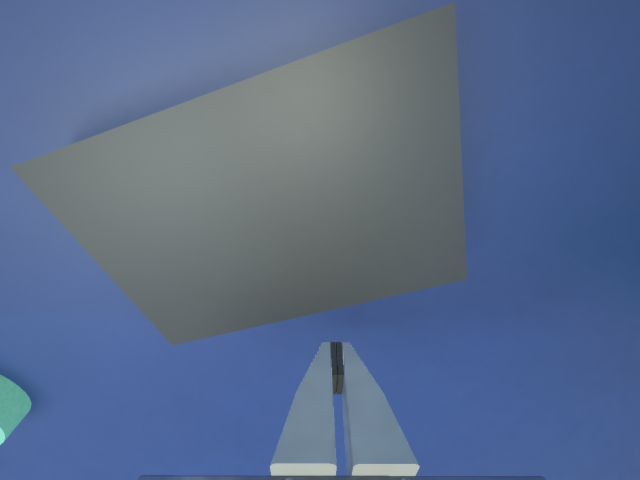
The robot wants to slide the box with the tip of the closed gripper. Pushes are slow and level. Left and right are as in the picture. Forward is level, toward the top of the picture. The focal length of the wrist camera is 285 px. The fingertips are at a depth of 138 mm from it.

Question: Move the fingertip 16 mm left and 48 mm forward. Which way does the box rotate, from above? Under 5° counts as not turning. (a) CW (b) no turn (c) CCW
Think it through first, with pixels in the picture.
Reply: The push goes from [335, 351] to [299, 272].
In the picture, it goes mostly up.
The center of mass is at [271, 214]. Projected to the push's height, it's at [270, 220].
The push's line passes through the center of mass.
Pushing up, through the center of mass, slides it with almost no turn.
Answer: b

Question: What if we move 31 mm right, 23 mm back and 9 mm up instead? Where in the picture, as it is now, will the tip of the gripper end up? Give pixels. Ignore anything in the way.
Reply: [395, 395]

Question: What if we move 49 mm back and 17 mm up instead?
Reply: [333, 437]

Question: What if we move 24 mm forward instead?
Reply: [336, 316]
